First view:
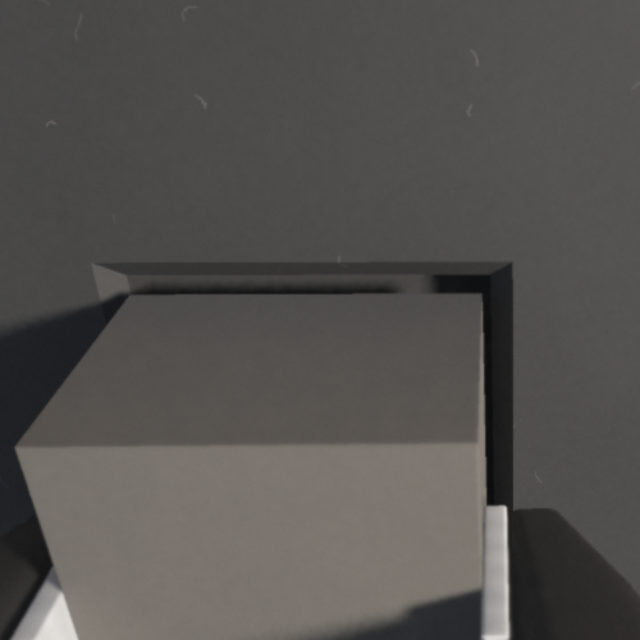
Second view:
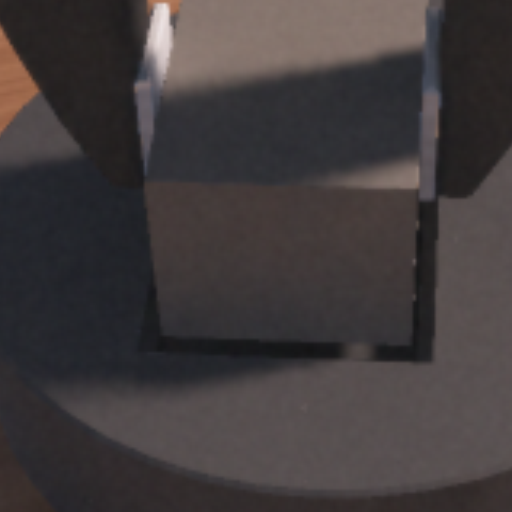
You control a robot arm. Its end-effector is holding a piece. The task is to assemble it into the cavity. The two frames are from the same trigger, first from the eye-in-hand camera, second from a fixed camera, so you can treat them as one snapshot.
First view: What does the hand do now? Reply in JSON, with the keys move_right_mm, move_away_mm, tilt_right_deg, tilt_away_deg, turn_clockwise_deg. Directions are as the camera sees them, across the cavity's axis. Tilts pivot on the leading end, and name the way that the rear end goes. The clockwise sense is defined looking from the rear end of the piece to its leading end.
{"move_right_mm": -0.1, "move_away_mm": -0.1, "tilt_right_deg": 0, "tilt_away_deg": 0, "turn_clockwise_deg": 0}

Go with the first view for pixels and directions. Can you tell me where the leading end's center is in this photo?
[330, 476]

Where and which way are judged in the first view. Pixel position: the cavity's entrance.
[330, 474]

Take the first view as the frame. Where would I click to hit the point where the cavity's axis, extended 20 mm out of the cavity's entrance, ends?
[296, 609]

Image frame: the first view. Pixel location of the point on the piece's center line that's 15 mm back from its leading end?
[306, 573]

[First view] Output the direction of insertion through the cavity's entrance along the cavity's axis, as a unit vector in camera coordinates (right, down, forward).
[-0.04, -0.55, 0.84]

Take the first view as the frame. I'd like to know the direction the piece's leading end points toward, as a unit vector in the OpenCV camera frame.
[-0.04, -0.55, 0.83]

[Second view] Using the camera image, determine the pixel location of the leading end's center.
[297, 234]

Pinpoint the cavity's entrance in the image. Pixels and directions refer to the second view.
[297, 234]

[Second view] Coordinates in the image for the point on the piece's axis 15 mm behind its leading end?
[295, 144]

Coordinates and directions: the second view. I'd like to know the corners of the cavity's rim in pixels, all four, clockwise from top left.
[192, 132], [426, 138], [417, 351], [154, 341]

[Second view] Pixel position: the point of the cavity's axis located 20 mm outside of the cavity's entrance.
[294, 112]

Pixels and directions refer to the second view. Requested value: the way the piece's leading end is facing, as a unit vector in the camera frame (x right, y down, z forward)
[0.04, 0.65, 0.76]

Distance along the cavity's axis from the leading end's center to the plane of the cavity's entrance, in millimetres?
0.2 mm

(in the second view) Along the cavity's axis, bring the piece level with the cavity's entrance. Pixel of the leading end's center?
[297, 235]

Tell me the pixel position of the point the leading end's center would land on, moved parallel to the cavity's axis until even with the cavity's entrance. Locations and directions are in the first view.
[330, 475]
